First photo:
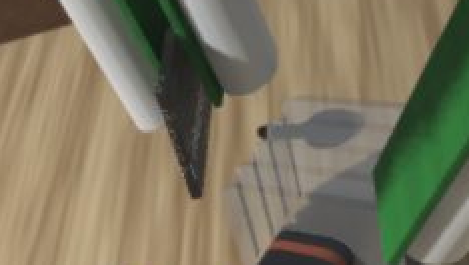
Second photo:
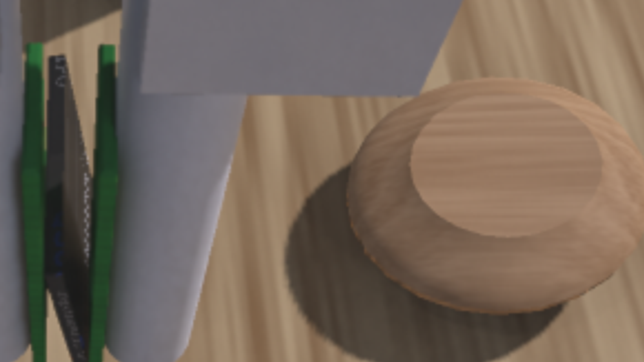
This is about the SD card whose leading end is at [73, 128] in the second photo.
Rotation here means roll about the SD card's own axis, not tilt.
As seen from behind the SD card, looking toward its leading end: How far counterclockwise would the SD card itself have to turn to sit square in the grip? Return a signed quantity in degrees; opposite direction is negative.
-10

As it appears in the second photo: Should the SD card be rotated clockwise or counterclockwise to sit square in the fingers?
clockwise
